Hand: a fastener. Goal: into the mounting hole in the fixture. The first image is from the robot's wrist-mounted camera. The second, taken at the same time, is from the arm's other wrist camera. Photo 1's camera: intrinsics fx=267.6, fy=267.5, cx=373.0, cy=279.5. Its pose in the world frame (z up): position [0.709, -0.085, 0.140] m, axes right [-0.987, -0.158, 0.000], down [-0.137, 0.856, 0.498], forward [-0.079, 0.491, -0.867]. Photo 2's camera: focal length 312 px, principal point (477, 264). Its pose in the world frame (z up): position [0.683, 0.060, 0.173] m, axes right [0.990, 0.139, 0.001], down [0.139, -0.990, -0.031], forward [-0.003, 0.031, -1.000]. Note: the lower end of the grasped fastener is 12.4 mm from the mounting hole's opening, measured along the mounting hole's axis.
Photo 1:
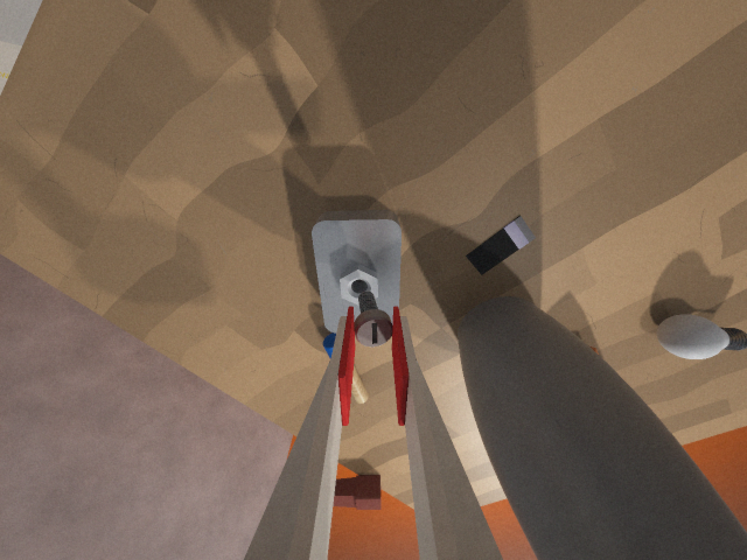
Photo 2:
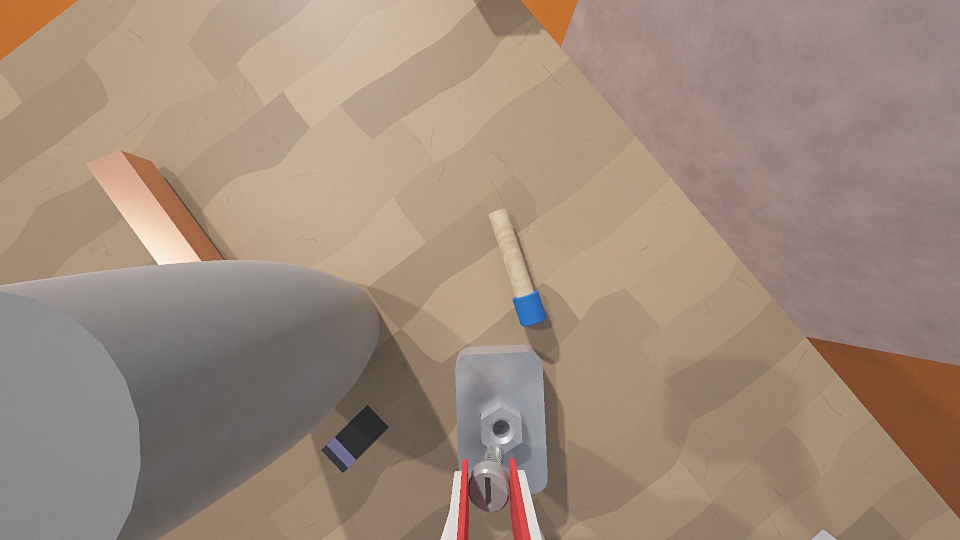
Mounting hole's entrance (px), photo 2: (501, 430)

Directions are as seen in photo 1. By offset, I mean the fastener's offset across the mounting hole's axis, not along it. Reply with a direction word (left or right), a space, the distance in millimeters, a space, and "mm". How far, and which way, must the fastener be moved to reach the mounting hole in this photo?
left 4 mm

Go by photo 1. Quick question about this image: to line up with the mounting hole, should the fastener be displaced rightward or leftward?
It should be displaced leftward.
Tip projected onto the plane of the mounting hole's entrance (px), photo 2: (493, 436)
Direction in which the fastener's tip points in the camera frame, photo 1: [-0.15, -0.49, 0.86]

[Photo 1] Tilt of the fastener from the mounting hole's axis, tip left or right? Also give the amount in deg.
Left, 9°

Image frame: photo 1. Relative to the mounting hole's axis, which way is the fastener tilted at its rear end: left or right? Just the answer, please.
Right
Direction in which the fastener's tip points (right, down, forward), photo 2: [0.15, 0.02, 0.99]
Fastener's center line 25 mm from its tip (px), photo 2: (488, 491)
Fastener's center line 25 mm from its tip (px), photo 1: (374, 333)
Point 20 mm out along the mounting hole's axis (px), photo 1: (357, 311)

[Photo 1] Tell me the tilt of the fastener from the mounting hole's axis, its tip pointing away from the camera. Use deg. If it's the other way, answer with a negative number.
+1
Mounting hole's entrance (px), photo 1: (359, 288)
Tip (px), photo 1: (366, 297)
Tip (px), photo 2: (494, 451)

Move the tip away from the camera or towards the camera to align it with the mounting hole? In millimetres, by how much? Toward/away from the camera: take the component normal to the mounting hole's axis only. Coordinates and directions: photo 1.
Away, 3 mm

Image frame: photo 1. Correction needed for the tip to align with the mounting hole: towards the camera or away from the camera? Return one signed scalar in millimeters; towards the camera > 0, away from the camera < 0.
-3
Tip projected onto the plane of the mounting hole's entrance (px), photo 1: (366, 284)

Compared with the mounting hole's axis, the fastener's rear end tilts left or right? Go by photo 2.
Left
